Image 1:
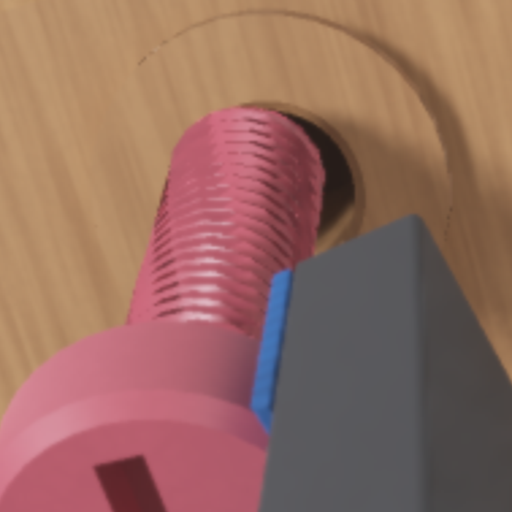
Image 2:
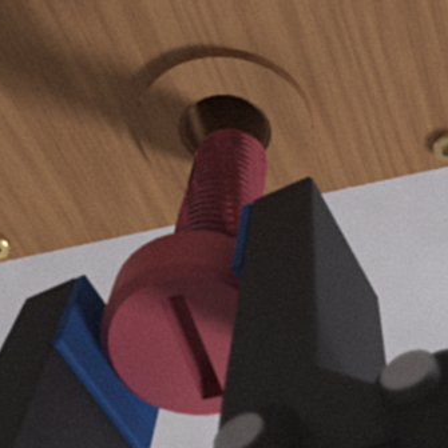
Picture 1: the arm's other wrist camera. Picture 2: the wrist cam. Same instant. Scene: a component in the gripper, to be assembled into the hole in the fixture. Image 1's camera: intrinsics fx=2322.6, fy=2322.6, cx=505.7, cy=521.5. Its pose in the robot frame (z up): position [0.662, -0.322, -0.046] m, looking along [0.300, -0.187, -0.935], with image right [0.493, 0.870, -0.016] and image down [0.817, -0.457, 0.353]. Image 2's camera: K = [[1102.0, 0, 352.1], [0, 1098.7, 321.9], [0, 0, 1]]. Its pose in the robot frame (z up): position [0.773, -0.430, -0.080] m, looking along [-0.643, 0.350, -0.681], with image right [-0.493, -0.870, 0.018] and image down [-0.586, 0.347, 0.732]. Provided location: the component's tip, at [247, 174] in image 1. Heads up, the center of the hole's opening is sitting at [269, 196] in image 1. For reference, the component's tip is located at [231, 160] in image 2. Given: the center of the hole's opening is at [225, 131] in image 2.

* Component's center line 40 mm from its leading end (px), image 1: [189, 454]
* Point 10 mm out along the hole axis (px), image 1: [254, 226]
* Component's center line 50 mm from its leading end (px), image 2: [195, 337]
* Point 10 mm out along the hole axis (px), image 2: [221, 170]
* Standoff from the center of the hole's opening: 4.2 mm
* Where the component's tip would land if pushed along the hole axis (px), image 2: [233, 144]
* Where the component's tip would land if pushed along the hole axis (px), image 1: [254, 163]
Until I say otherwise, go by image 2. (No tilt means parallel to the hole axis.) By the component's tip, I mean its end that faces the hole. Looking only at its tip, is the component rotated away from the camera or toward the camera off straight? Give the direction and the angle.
Away from the camera, 12.9°
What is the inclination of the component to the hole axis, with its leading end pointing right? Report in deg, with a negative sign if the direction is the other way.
3.0
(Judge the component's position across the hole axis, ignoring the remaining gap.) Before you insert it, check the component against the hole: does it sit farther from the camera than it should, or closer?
Farther
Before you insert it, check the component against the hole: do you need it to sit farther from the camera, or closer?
Closer
